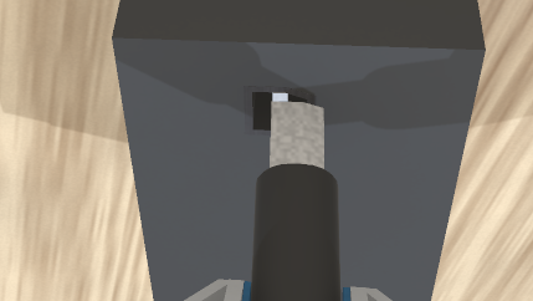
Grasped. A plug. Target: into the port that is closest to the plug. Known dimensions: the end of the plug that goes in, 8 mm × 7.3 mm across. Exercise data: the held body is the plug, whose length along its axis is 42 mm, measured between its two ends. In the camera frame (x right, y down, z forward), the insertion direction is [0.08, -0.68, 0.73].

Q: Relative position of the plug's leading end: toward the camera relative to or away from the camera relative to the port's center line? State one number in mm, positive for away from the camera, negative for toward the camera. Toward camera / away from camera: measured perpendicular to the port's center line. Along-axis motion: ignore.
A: -1

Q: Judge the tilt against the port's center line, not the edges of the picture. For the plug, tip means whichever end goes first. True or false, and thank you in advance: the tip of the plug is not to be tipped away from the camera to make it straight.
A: False

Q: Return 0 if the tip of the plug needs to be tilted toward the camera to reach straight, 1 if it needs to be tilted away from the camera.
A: 1

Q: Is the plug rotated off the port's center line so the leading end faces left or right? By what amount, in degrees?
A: left, 1°

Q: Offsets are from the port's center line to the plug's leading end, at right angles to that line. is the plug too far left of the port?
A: no

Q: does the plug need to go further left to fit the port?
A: yes

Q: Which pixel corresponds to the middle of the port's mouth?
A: (279, 111)

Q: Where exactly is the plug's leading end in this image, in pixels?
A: (297, 118)

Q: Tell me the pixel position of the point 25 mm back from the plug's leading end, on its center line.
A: (295, 280)

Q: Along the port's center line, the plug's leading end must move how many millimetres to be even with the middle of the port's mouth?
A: 1 mm

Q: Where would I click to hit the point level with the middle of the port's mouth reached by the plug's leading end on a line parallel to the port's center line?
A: (297, 110)

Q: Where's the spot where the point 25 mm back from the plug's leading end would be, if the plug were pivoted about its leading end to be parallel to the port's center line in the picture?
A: (293, 275)

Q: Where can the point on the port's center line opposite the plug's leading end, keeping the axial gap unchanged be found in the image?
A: (279, 119)

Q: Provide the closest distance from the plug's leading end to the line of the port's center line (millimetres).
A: 3 mm
